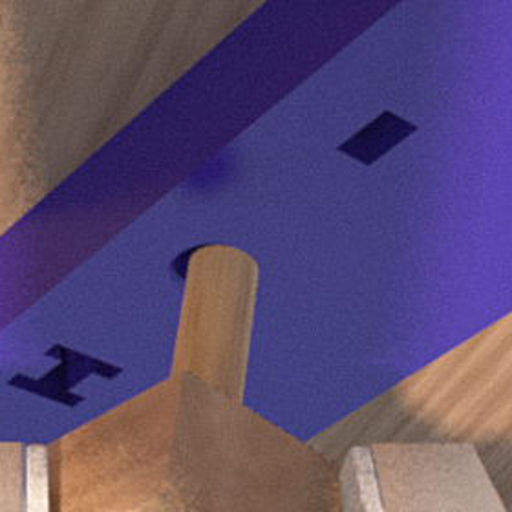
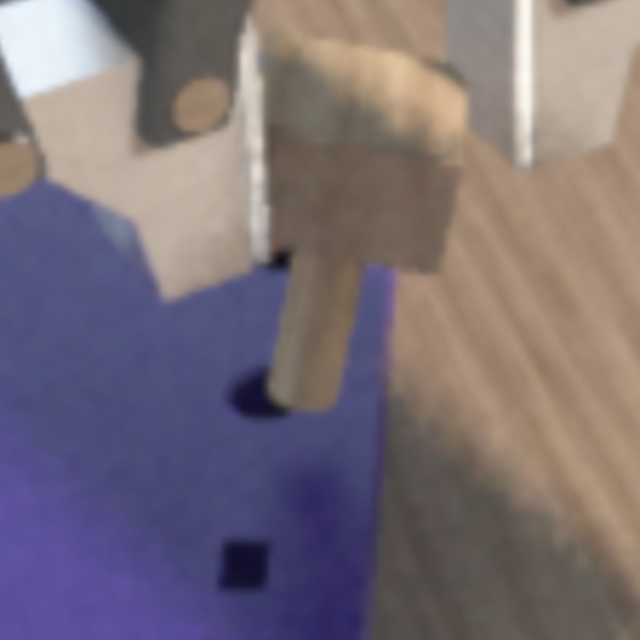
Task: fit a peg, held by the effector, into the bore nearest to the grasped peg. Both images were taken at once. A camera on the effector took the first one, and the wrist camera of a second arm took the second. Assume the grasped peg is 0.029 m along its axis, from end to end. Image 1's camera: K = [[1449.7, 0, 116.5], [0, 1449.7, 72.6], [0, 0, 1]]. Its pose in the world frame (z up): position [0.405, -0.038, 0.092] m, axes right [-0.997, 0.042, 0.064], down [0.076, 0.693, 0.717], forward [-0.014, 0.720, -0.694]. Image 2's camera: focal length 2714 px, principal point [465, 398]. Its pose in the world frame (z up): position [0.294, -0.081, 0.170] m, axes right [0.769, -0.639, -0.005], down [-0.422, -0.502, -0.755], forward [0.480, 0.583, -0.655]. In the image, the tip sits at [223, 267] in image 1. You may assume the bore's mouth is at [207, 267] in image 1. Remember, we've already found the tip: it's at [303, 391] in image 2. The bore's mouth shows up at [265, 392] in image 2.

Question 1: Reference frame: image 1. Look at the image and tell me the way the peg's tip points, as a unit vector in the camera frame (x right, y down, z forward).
[0.17, -0.69, 0.70]

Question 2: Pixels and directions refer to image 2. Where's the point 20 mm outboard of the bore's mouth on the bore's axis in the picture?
[252, 213]

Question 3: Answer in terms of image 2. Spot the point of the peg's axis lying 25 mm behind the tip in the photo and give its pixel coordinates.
[352, 140]

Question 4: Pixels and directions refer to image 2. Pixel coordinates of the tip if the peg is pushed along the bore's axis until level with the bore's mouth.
[306, 437]

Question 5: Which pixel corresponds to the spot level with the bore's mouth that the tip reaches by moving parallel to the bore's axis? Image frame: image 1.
[216, 219]

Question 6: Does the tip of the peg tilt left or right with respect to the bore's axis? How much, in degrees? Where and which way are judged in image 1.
Right, 13.0°

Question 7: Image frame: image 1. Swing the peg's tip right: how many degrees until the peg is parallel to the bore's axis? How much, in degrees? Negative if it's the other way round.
-13.0

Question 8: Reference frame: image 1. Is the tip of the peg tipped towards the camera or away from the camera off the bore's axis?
Away

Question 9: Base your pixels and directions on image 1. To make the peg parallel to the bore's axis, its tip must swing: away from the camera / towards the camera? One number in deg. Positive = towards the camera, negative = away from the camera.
3.2

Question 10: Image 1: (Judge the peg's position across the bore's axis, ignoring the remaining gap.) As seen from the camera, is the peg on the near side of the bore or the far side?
near

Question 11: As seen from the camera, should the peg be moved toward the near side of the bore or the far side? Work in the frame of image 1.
far

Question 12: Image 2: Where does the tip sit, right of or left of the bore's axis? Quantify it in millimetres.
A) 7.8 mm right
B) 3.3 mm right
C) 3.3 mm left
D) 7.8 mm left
B
